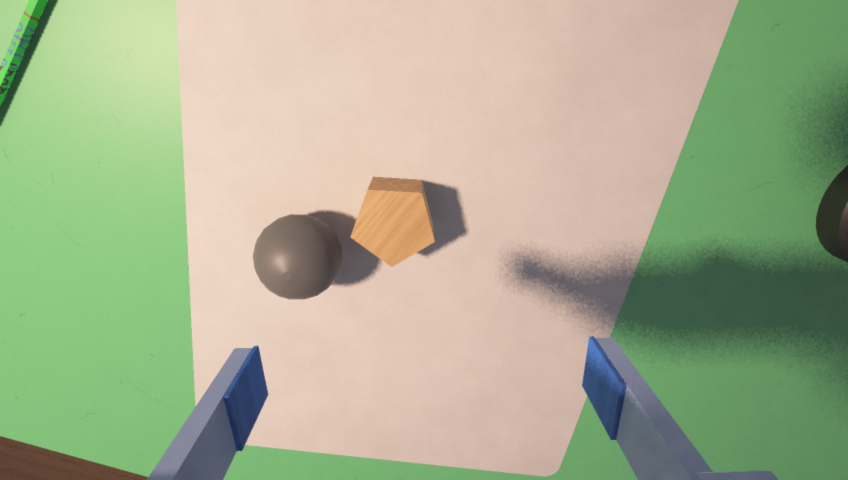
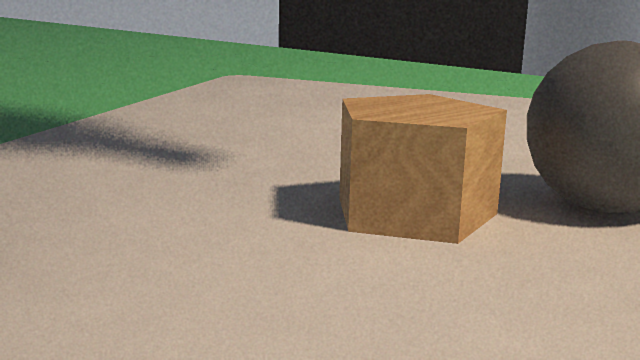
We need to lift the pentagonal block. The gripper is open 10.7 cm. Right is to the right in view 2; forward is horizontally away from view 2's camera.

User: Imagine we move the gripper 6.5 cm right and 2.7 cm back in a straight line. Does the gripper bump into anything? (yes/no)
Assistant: no
